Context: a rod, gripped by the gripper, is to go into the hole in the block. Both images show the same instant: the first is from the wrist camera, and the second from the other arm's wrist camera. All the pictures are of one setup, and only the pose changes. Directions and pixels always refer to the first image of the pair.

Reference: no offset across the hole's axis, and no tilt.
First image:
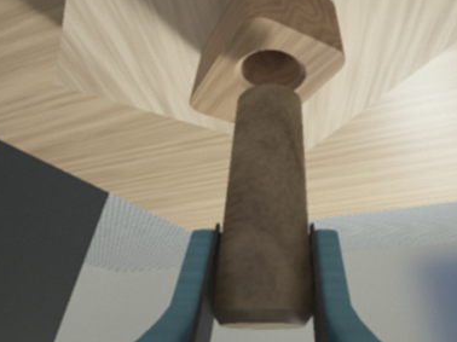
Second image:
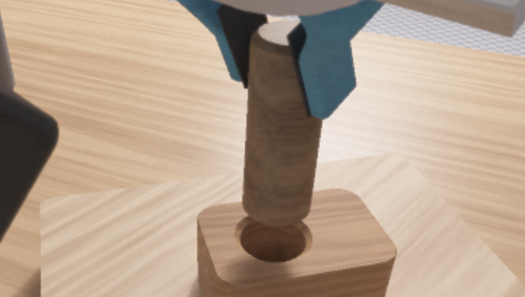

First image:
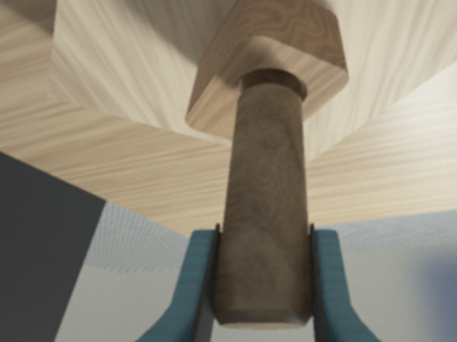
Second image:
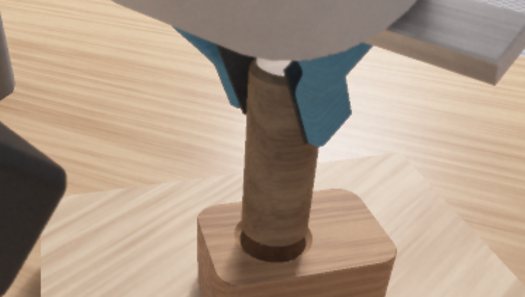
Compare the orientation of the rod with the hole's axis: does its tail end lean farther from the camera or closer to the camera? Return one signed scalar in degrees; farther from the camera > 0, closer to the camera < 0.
0

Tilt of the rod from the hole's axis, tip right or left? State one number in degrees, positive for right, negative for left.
0

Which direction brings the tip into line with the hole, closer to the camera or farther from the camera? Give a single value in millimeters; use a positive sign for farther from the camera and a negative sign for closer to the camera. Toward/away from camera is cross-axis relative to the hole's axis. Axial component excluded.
0
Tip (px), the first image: (269, 99)
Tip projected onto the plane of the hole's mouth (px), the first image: (270, 92)
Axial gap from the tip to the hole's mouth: 3 mm

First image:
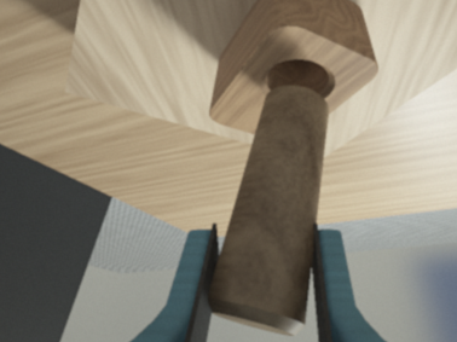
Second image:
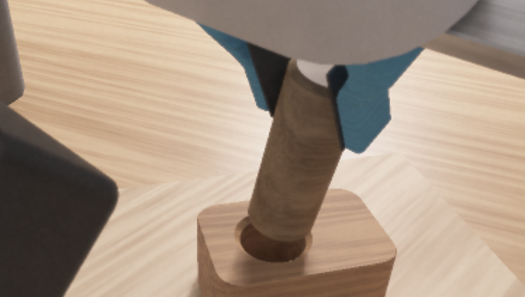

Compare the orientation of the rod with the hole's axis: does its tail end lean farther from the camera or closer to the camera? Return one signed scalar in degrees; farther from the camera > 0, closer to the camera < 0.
-1

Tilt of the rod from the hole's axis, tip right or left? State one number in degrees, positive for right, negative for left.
11

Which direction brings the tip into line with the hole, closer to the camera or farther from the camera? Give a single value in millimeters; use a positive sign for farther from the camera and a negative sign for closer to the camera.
-2
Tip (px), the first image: (297, 101)
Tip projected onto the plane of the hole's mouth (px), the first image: (296, 89)
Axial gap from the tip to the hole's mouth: 5 mm

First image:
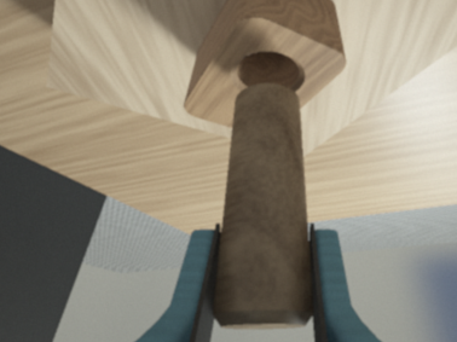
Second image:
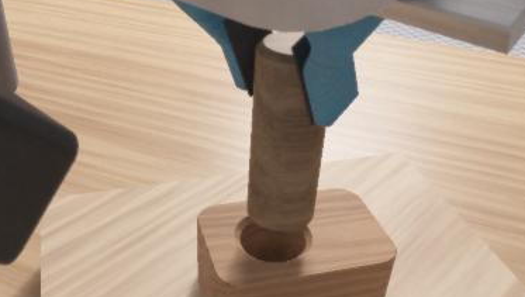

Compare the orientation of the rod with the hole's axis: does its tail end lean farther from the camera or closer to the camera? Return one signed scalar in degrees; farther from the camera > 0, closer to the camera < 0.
1

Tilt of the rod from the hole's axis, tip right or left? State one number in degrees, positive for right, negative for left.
-1

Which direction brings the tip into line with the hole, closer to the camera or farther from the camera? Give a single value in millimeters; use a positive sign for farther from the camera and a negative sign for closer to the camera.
-3
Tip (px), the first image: (267, 98)
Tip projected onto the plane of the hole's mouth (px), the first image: (268, 81)
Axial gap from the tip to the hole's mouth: 8 mm

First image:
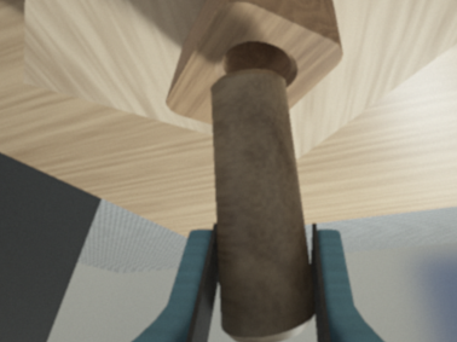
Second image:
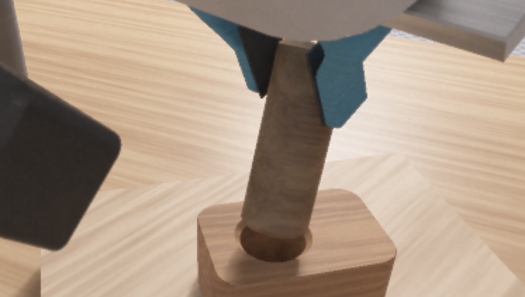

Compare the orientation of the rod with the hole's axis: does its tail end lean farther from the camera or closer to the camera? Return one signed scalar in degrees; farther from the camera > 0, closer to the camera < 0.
21

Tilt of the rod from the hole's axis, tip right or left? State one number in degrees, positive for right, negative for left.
-10

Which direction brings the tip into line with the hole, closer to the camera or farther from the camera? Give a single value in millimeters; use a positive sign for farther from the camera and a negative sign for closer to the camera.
3
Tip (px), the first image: (248, 79)
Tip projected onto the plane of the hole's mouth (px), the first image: (249, 63)
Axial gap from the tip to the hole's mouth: 6 mm

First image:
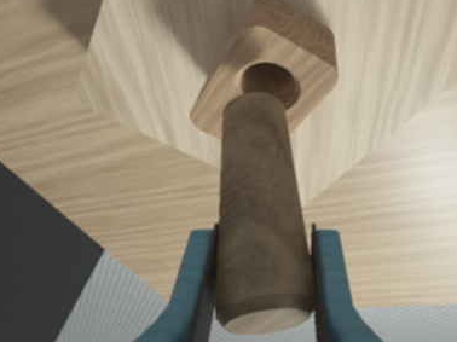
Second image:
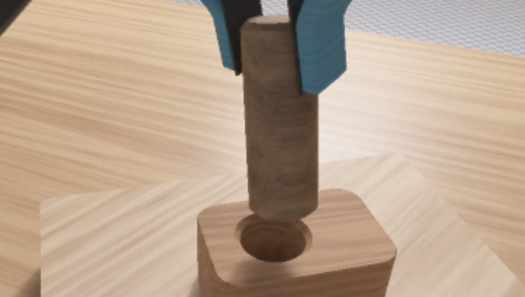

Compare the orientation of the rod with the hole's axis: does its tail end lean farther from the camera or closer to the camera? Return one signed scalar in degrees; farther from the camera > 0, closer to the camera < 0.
3

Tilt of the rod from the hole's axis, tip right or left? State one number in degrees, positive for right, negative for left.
-13
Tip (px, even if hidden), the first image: (254, 110)
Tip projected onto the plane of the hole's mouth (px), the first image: (259, 87)
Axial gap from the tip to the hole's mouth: 13 mm
